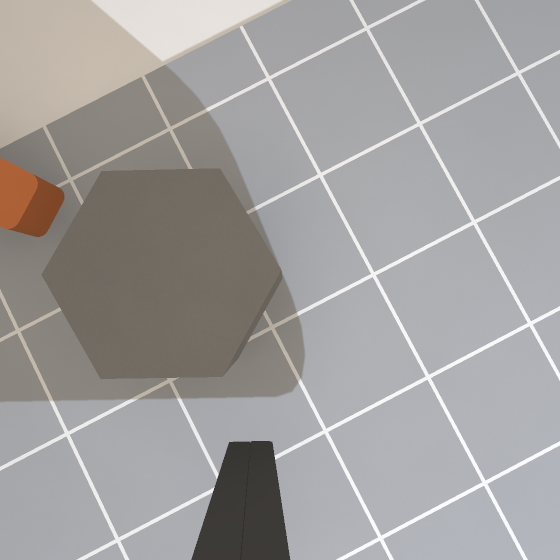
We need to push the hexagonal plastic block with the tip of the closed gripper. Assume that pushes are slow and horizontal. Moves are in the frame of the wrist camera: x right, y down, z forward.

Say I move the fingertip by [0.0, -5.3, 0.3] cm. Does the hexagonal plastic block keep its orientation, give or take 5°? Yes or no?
No
